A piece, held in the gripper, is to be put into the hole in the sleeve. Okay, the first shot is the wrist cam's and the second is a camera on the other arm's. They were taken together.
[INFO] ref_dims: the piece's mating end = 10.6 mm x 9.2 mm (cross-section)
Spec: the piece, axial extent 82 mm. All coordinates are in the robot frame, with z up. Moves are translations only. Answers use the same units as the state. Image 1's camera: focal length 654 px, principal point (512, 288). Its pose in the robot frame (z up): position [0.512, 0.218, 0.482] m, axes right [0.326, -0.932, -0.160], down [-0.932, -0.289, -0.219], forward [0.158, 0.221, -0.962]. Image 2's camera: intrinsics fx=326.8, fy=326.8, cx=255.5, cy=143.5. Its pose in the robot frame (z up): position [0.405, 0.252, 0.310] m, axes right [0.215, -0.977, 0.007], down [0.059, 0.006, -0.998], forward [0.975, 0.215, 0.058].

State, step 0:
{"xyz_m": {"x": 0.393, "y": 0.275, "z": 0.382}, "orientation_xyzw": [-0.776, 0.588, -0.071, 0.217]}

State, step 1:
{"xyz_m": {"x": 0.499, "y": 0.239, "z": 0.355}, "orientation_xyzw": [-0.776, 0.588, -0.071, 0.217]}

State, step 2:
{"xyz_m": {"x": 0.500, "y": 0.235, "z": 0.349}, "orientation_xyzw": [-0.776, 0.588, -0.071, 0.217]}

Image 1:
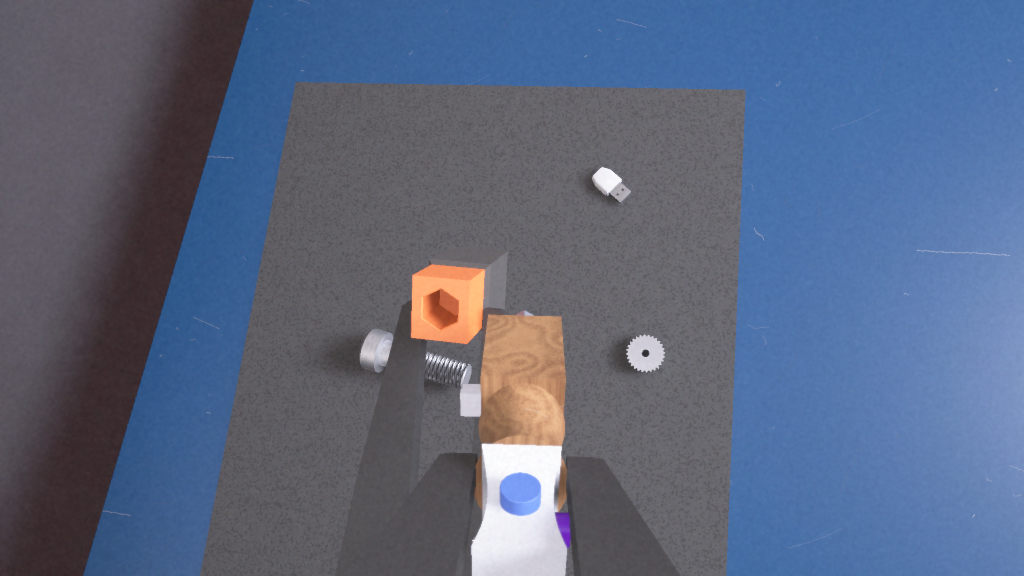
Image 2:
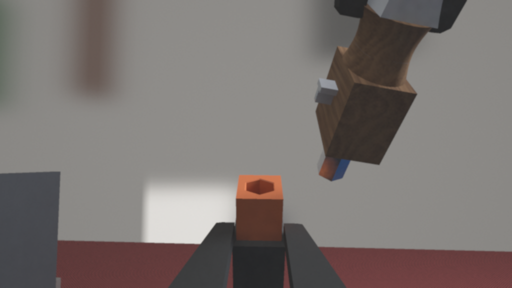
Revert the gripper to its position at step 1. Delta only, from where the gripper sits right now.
{"x": -0.001, "y": 0.004, "z": 0.006}

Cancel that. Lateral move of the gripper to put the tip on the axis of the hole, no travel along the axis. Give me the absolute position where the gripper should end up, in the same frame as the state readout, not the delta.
{"x": 0.495, "y": 0.261, "z": 0.349}

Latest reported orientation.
[-0.776, 0.588, -0.071, 0.217]

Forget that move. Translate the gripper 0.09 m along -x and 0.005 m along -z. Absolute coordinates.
{"x": 0.410, "y": 0.235, "z": 0.344}
